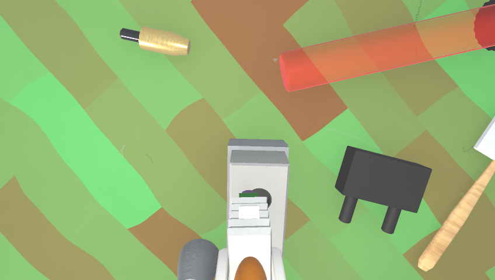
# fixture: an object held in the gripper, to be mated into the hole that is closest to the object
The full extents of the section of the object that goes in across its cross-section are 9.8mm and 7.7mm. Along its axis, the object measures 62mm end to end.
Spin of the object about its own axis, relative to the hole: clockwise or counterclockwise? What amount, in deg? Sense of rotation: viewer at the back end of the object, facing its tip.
counterclockwise, 3 degrees
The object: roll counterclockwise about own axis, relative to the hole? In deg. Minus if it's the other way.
+3
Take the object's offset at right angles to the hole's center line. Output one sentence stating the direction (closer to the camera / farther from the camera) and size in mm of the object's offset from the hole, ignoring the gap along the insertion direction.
The object is 0.8 mm closer to the camera.
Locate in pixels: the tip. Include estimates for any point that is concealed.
(248, 199)
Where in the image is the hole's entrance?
(259, 199)
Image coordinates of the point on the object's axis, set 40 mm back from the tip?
(250, 259)
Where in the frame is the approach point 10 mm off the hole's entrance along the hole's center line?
(260, 211)
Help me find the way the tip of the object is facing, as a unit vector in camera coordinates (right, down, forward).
[-0.01, -0.27, 0.96]
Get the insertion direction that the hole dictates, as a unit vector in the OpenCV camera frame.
[-0.01, -0.27, 0.96]
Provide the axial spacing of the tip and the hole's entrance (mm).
0.9 mm
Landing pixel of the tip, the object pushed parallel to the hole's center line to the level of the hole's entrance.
(248, 198)
